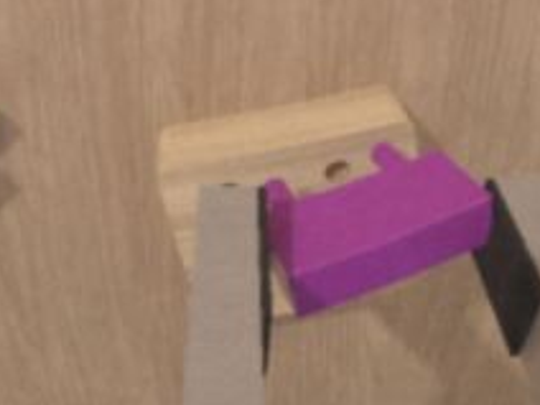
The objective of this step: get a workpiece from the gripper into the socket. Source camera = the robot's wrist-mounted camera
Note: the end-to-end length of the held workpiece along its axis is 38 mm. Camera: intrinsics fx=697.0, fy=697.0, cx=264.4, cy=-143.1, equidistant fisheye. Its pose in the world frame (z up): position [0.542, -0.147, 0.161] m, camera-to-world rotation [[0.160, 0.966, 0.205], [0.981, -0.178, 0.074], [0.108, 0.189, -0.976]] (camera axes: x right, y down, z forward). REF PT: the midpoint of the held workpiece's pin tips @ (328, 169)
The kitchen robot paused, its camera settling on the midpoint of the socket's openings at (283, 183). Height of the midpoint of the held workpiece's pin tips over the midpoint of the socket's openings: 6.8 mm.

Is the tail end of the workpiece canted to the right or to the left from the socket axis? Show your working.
Leading end at (328, 169)
30 mm back along its center line: (380, 238)
If it were straight, that would be at (355, 252)
The difference has a component of 28.1 px to the right
At about 4.89 px/mm, that's 28.1 / 4.89 = 5.7 mm
Its tail end leans asin(5.7 / 30) = 11° that way, so its leading end points to the left
Answer: right
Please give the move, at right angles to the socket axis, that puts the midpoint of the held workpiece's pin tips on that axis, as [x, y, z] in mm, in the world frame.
[6.6, -10.9, 0.0]
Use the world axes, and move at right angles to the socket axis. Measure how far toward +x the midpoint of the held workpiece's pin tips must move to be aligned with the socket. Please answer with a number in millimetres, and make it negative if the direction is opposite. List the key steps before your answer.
Move to the right ≈ -11.4 mm, along [-0.07, 1.00, 0.00]
Move further from the camera ≈ 5.9 mm, along [1.00, 0.07, 0.00]
x: -11.4 × -0.07 + 5.9 × 1.0 = 6.7 mm
Answer: 6.7
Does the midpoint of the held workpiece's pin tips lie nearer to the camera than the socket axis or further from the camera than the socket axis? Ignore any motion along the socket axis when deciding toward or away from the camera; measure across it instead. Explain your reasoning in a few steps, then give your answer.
Leading end at (328, 169), socket at (283, 183)
Gap along the axis ≈ 6.8 mm
Pushed straight in, it lands at (323, 154)
Its miss has a component of 18.0 px nearer to the camera
Scale that way ≈ 3.07 px/mm
Offset = 18.0 / 3.07 = 5.9 mm
Answer: nearer
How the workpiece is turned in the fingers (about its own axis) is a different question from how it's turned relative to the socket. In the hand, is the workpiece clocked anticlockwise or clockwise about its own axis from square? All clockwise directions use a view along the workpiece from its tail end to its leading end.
anticlockwise
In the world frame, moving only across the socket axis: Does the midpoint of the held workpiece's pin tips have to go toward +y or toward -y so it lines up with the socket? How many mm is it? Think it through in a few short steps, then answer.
Move to the right ≈ -11.4 mm, along [-0.07, 1.00, 0.00]
Move further from the camera ≈ 5.9 mm, along [1.00, 0.07, 0.00]
y: -11.4 × 1.0 + 5.9 × 0.07 = -11.0 mm
Answer: 11.0 mm -y
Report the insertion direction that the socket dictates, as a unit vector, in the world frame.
[0.00, 0.00, -1.00]
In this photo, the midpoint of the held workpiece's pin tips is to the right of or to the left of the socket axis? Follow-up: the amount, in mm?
11.4 mm right
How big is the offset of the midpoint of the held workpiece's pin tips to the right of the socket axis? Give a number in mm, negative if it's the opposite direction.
11.4
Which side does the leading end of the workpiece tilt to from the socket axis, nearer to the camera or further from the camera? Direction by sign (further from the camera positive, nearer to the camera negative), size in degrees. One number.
3
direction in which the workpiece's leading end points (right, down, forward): [-0.28, -0.10, 0.95]
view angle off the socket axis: 38 degrees
